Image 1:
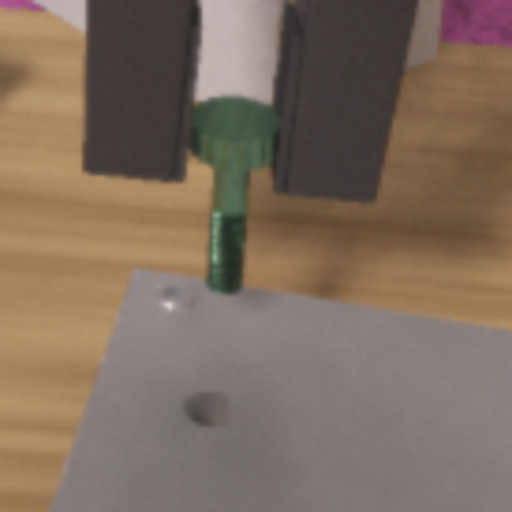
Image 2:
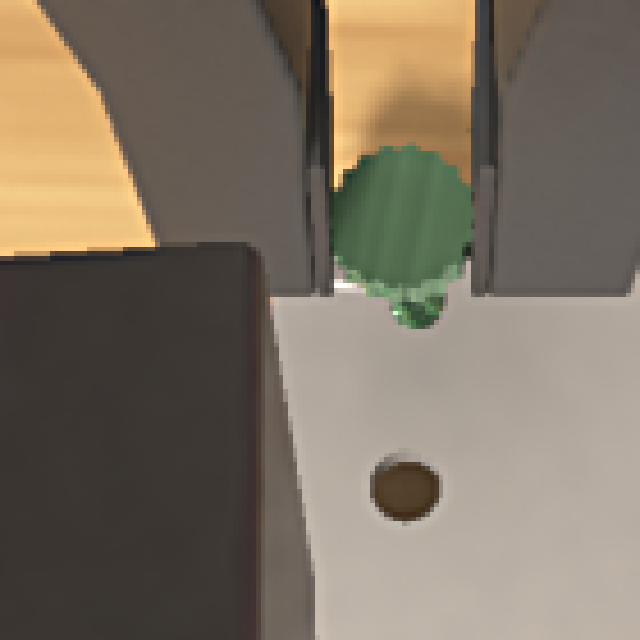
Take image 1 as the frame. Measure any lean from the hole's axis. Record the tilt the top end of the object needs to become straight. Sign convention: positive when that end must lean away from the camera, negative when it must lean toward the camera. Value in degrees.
-2°
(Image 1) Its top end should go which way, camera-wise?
Toward the camera.
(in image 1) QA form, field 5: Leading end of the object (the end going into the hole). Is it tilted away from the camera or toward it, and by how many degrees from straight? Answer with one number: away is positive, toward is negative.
-2°
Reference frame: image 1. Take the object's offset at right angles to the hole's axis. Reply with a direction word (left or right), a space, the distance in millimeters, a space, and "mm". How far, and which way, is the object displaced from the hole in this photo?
right 0.6 mm
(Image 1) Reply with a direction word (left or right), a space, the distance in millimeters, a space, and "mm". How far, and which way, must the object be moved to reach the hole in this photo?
left 0.6 mm
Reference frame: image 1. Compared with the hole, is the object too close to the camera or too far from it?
Too far
